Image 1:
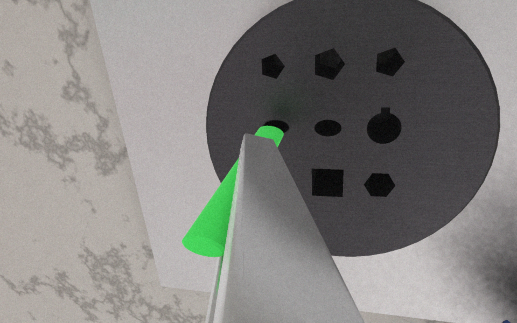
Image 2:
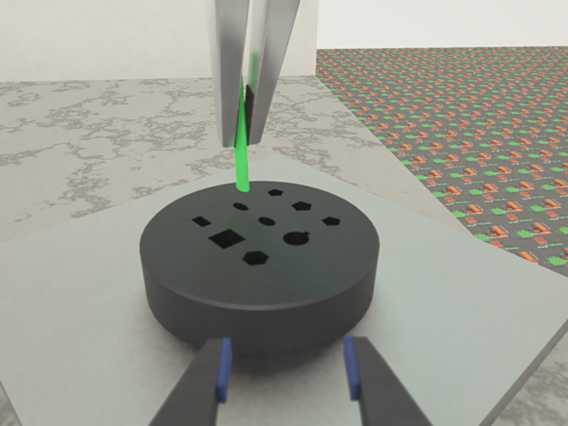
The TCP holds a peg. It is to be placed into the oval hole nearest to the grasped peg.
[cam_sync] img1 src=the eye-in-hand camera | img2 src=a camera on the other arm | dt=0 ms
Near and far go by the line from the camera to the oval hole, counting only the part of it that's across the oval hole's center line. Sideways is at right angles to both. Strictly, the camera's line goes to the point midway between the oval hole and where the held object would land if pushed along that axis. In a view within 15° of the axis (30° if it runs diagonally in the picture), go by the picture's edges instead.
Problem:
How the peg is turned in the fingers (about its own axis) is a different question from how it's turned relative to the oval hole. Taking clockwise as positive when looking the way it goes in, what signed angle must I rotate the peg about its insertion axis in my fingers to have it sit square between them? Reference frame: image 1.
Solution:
10°

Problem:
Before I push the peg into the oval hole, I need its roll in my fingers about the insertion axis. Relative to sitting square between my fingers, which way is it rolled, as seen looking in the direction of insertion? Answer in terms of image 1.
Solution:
Counterclockwise

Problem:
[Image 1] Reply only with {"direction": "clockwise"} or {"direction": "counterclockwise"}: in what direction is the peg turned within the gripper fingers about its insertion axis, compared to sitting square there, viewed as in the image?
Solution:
{"direction": "counterclockwise"}

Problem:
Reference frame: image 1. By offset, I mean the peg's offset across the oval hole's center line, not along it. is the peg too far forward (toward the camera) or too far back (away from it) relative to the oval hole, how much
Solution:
too far forward, 1.5 mm

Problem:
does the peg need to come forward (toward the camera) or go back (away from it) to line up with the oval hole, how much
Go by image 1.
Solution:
back, 1.5 mm

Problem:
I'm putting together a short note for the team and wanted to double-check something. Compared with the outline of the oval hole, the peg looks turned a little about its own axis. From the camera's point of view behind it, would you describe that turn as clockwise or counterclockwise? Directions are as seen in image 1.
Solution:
Clockwise

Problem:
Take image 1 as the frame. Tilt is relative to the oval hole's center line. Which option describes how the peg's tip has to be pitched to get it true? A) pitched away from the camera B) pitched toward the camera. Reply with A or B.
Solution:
A

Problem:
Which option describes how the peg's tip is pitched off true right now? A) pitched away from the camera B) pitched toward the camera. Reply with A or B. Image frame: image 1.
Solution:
B
